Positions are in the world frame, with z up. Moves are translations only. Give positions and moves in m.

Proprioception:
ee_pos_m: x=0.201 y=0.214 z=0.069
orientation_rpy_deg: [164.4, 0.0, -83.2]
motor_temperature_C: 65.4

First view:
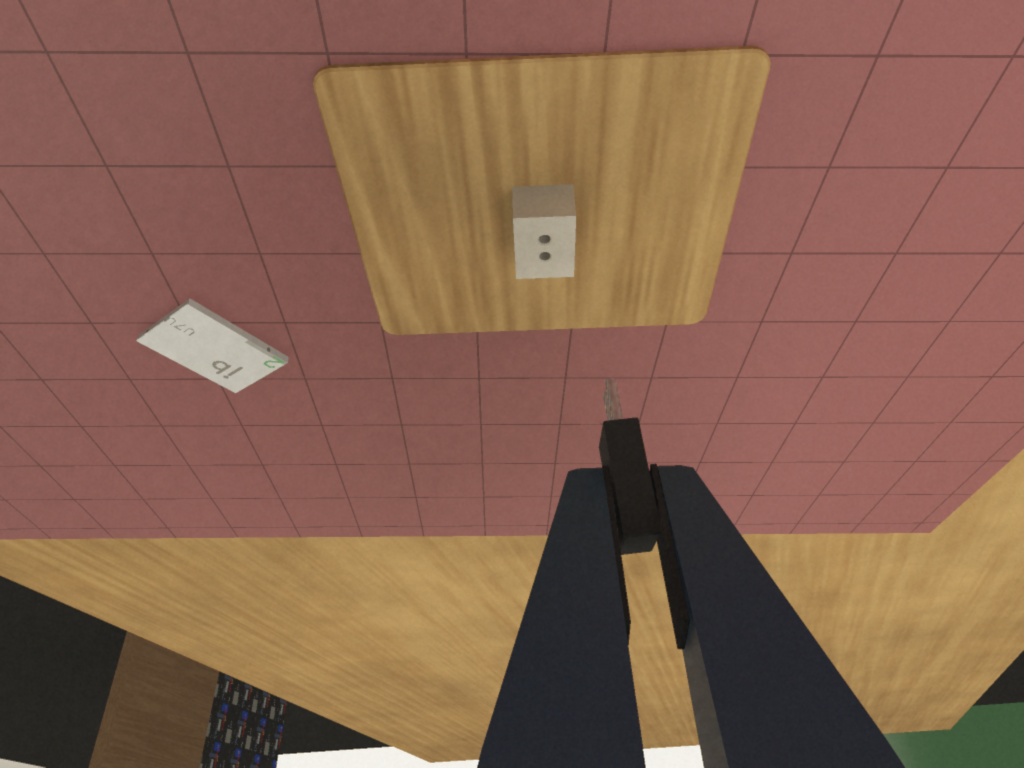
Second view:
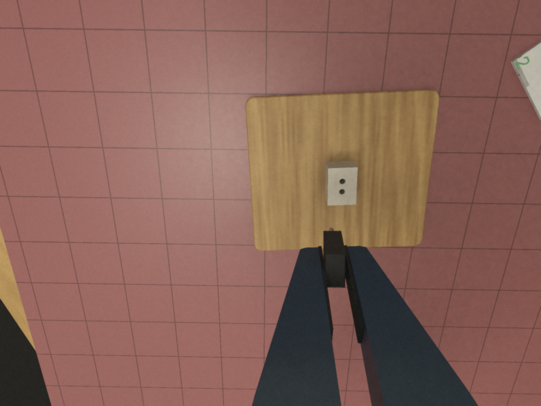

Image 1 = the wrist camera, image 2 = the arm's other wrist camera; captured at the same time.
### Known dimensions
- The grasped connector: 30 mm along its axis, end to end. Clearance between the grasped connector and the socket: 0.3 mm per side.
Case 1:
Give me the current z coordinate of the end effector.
0.069
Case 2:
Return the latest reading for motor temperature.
65.4 C
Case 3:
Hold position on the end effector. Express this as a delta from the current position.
x=0.000 y=0.000 z=0.000
